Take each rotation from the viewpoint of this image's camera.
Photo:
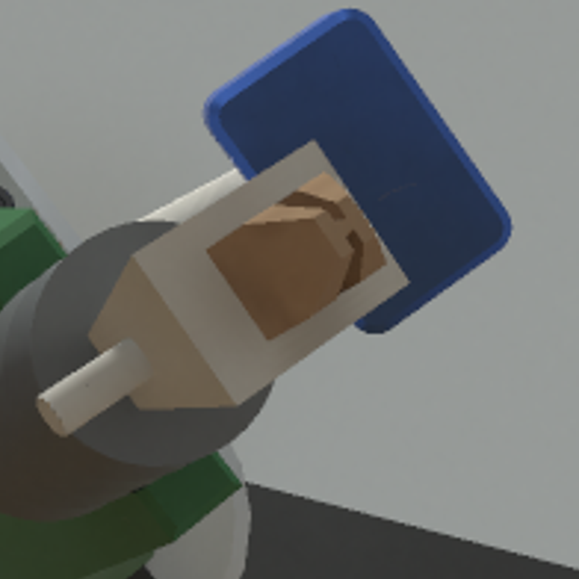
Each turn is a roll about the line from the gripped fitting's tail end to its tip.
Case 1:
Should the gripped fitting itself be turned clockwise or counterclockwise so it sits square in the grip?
counterclockwise
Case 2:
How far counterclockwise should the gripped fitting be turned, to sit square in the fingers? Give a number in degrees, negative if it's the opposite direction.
4.4
